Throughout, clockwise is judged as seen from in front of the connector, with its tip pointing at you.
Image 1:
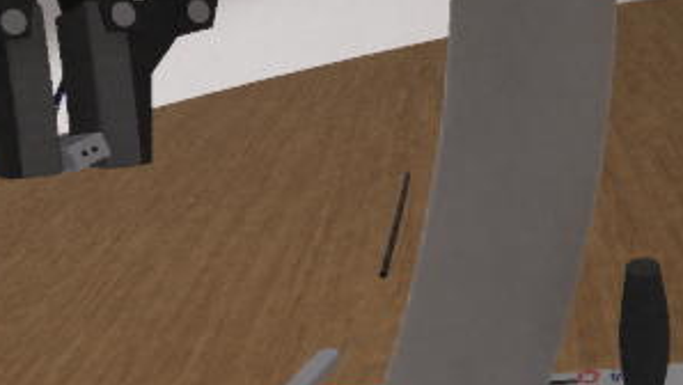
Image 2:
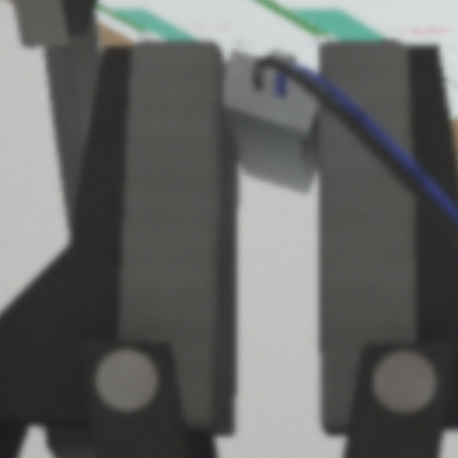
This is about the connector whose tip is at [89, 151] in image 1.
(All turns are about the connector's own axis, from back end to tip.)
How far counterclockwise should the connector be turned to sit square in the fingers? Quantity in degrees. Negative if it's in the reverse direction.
-18.6

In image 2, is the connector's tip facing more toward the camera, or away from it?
Away
